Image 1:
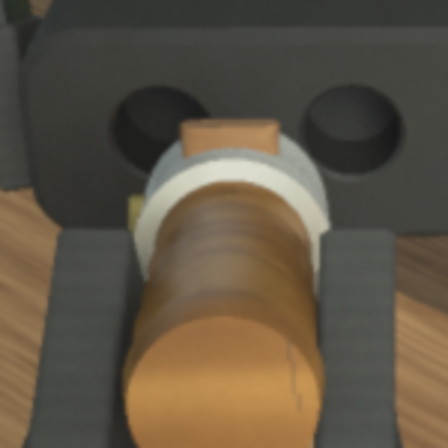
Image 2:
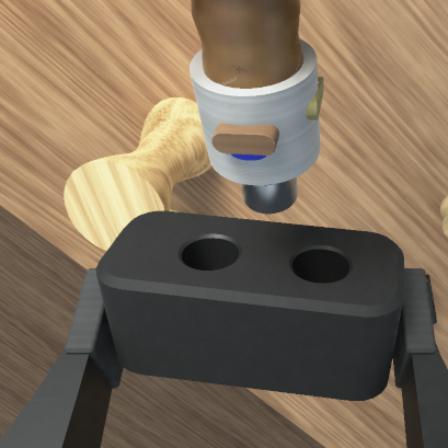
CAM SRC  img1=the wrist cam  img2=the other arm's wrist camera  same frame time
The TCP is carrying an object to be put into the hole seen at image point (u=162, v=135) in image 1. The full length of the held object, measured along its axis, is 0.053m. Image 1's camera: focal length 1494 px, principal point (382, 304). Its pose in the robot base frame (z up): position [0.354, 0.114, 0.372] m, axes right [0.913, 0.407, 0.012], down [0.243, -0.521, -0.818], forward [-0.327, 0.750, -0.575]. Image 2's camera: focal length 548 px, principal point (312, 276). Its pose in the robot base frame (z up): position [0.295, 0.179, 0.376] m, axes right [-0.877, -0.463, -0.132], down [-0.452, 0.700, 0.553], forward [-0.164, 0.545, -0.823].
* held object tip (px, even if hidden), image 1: (237, 185)
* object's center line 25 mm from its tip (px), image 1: (232, 266)
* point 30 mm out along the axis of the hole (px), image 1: (124, 284)
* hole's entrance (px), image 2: (321, 263)
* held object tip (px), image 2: (270, 196)
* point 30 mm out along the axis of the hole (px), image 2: (331, 89)
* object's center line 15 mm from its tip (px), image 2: (260, 113)
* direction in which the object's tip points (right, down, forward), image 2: [0.04, 0.65, 0.76]
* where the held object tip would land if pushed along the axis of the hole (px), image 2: (271, 259)
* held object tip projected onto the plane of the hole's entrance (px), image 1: (245, 129)
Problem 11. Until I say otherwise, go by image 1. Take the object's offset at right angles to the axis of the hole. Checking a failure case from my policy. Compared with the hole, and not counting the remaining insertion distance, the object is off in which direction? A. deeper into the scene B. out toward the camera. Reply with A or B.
B
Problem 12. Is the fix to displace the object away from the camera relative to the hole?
Yes
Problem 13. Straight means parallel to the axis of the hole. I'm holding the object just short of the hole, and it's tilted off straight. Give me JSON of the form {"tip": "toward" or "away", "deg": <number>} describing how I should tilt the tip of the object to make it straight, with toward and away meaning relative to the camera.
{"tip": "toward", "deg": 12}
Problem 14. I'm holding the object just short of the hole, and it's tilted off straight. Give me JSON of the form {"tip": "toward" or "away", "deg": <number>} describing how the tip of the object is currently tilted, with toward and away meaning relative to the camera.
{"tip": "away", "deg": 12}
